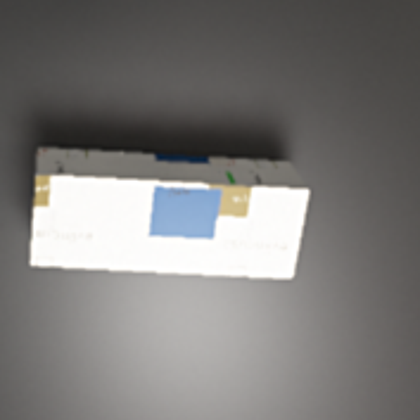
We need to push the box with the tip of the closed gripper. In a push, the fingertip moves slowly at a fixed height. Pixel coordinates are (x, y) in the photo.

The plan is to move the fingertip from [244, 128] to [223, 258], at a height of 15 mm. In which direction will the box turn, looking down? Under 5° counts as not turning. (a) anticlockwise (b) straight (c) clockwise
c
